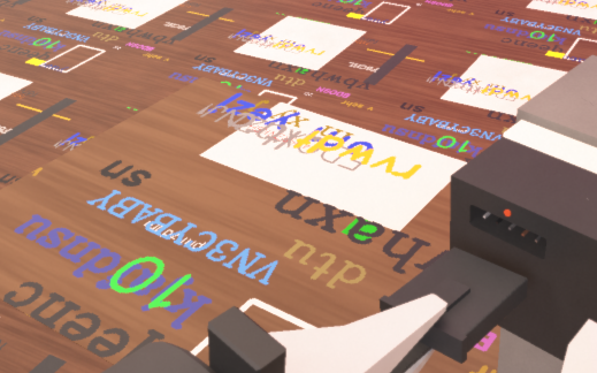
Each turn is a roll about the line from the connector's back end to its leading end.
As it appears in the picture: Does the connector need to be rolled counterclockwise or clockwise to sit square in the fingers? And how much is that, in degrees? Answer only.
14 degrees clockwise
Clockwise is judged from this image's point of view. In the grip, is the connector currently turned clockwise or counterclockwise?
counterclockwise
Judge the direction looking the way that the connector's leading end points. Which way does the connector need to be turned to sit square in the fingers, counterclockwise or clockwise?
clockwise
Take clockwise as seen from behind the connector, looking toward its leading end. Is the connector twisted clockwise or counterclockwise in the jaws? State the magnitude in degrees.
14 degrees counterclockwise
